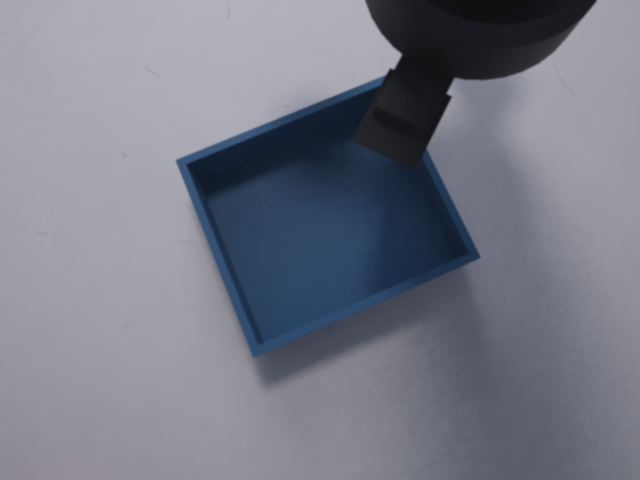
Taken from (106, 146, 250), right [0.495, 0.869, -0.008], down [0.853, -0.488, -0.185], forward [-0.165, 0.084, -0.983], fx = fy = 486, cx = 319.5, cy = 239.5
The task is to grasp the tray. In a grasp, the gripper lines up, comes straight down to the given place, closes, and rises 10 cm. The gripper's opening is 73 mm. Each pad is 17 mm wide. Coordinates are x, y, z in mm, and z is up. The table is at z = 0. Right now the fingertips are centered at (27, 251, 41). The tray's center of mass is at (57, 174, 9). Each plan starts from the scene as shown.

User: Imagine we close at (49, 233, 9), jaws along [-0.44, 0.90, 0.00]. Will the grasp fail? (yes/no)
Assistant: no

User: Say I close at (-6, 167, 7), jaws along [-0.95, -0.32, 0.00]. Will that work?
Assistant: Yes

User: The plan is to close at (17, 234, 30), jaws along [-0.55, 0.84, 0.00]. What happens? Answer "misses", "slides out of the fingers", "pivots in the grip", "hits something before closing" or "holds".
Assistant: misses

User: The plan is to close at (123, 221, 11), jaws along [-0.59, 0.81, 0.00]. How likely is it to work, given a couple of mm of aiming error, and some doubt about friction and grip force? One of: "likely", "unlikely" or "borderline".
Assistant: unlikely

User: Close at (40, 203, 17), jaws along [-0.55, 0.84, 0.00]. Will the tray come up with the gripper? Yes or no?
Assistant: No

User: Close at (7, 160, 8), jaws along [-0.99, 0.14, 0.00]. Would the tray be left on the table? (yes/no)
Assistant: no

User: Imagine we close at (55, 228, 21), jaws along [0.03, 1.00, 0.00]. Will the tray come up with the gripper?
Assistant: Yes.

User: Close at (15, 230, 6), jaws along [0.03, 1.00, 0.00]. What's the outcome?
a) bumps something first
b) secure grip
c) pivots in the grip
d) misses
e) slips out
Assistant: a
